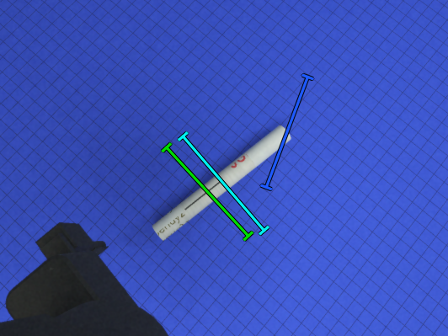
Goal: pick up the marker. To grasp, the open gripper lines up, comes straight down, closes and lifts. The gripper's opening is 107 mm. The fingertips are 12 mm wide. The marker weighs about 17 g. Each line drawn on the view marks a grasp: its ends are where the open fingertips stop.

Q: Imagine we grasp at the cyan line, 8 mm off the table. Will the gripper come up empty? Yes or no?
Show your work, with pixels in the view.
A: Open fingertips: (182, 136) and (264, 230)
Way in: clear.
The fingers overlap it by 8 mm from their tips.
Width at the pads: 15 mm
Once gripped, the pads press on it head-on.
Weight: about 17 g
Center of mass: (223, 181), 1 mm horizontally from the middle of where it's gripped
The pads can hold that.
Answer: No
